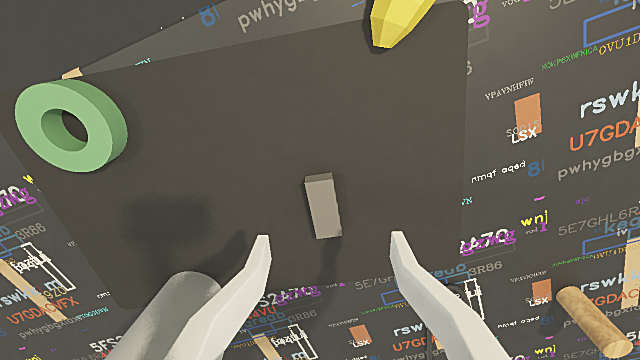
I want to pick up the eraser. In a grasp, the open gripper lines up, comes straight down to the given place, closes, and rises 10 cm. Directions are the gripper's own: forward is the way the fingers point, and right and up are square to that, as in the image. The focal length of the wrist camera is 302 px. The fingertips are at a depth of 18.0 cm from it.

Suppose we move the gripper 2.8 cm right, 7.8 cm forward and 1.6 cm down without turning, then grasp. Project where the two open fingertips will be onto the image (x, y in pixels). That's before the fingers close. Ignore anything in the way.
(319, 202) and (405, 200)

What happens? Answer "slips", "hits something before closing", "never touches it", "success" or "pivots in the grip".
hits something before closing

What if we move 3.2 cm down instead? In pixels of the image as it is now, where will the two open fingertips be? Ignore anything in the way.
(275, 286) and (387, 284)

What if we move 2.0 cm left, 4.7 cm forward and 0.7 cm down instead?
(254, 214) and (350, 211)

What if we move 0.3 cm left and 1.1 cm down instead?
(266, 261) and (383, 259)

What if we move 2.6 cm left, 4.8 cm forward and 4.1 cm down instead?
(252, 249) and (341, 247)

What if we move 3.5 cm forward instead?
(277, 215) and (380, 212)

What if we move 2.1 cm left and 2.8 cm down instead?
(241, 283) and (354, 280)

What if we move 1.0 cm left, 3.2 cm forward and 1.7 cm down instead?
(265, 237) and (366, 235)
